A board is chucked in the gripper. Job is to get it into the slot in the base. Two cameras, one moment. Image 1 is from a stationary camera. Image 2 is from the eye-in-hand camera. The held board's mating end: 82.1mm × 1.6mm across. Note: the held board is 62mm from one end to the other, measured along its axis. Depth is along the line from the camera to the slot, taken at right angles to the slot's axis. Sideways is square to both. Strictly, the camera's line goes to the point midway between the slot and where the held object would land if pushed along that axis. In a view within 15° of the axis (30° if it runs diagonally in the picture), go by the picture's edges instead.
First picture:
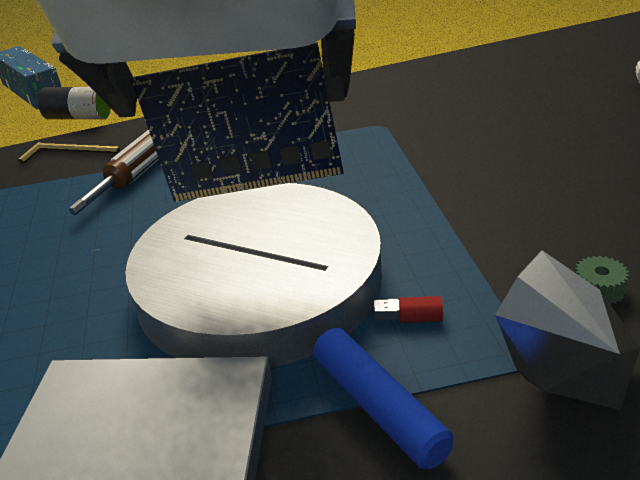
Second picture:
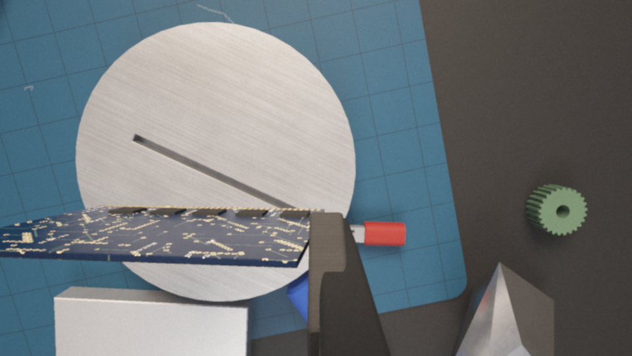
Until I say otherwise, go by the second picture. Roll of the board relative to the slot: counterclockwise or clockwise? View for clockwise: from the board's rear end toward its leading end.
counterclockwise
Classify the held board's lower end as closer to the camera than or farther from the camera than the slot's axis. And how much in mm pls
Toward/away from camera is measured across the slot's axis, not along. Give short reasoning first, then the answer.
The second picture: leading end at (211, 209), slot at (216, 175)
The first picture: leading end at (257, 187), slot at (253, 251)
Let g be the gap along the axis, d the offset away from the second picture's camera, and s the offset downward in the second picture
s ≈ 10.8 mm
In the second picture it looks 6.6 mm out along the axis: 0.28 g + 0.95 d - 0.1 s = 6.6
In the first picture it looks 29.4 mm out along the axis: 0.82 g - 0.18 d - 0.55 s = 29.4
Solving: g = 42.1 mm, d = -4.3 mm
Answer: closer, 4.3 mm
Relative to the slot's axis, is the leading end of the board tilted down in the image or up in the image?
down
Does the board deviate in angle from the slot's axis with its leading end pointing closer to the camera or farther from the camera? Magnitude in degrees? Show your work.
If it were straight, the board would be seen about 19° from end-on
It's seen about 23° from end-on
Its rear end leans 23 - 19 = 4° farther from the camera, so its leading end points closer to the camera
Answer: closer, 4 degrees
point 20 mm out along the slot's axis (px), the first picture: (247, 219)
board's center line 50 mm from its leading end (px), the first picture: (230, 86)
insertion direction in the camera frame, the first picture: [0.08, 0.81, 0.58]
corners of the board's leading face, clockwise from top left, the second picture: (110, 204), (319, 208), (319, 213), (110, 209)
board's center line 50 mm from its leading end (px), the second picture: (128, 242)
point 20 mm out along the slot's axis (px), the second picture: (203, 181)
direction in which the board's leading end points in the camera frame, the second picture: [0.11, -0.07, 0.99]
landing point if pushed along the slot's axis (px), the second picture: (236, 190)
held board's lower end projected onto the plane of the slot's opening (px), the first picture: (269, 259)
